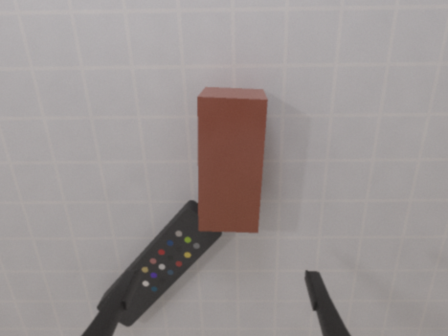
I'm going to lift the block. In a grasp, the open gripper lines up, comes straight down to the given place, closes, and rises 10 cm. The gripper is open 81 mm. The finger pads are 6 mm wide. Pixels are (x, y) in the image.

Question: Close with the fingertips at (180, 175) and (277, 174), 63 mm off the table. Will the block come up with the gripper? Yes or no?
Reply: No
